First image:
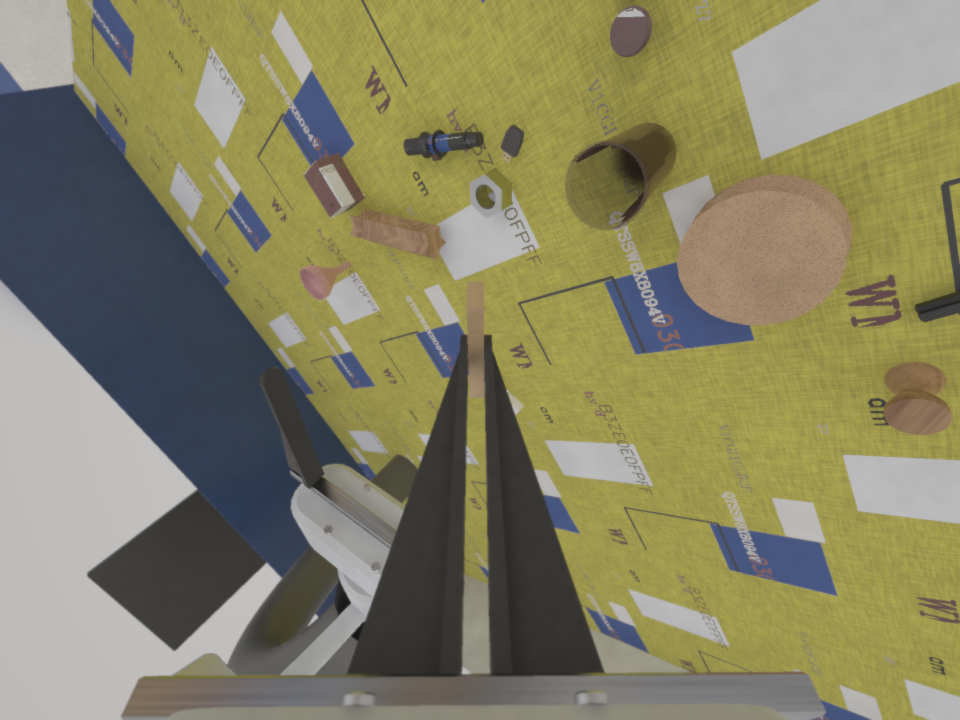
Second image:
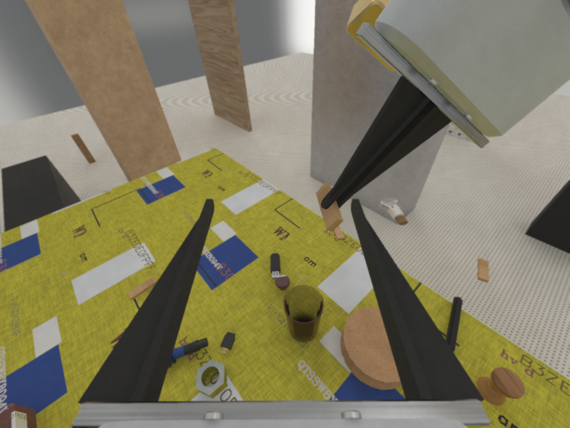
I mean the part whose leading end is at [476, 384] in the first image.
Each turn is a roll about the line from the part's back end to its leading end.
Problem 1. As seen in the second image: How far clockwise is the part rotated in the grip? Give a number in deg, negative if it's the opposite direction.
0.0
